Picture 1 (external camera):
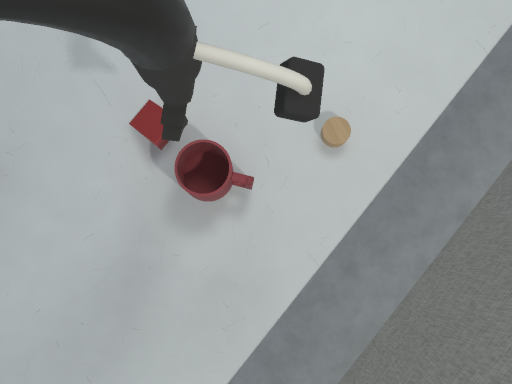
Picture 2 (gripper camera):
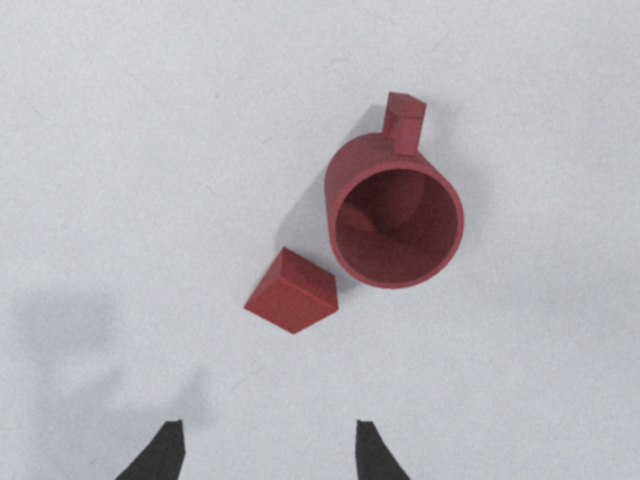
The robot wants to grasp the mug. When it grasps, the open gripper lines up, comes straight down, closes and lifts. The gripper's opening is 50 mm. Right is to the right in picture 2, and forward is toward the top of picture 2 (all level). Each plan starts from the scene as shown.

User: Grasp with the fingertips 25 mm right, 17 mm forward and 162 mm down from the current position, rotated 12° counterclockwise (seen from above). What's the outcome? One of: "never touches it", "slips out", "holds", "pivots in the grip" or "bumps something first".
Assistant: holds

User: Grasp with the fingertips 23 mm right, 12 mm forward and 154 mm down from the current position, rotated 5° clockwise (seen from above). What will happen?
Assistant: It's held firmly, and lifts cleanly.

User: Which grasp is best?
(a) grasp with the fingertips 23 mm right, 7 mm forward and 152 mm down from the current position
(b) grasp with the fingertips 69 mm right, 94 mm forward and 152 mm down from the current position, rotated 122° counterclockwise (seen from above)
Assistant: (a)
